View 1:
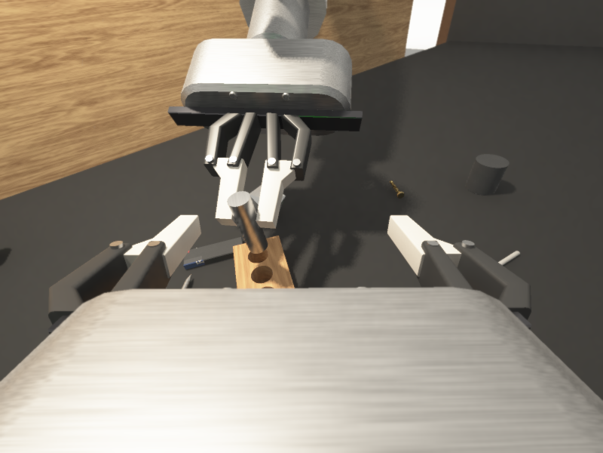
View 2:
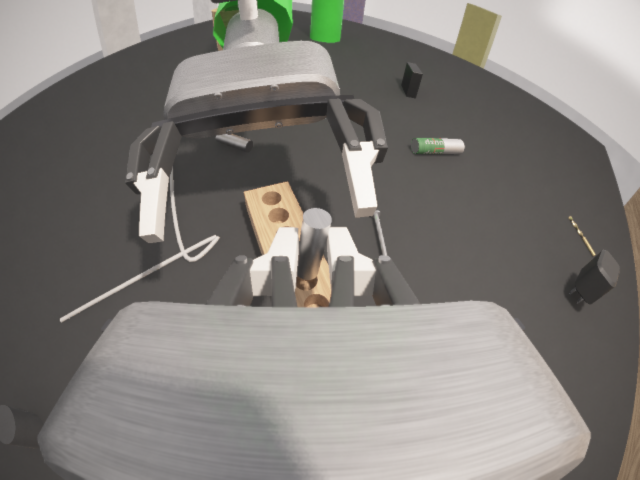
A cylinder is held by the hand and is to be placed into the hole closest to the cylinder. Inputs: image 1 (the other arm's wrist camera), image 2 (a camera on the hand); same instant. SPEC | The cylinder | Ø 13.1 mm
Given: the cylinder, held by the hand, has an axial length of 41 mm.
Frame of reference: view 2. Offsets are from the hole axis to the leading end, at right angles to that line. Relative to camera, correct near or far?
Far
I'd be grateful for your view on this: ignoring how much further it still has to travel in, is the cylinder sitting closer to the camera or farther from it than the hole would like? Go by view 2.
closer
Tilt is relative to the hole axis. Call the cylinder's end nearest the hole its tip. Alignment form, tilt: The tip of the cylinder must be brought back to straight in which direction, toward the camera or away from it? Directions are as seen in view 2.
The tip must be brought back 5° away from the camera.
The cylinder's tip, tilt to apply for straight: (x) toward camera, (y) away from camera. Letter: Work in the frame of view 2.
y
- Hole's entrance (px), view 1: [261, 274]
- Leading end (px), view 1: [258, 245]
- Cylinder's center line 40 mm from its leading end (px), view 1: [239, 199]
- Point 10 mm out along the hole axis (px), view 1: [259, 265]
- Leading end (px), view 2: [306, 270]
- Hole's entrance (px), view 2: [305, 279]
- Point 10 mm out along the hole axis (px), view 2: [306, 271]
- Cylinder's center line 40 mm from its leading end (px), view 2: [317, 219]
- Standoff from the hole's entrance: 22.1 mm
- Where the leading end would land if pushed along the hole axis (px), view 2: [305, 288]
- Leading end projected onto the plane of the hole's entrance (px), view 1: [263, 267]
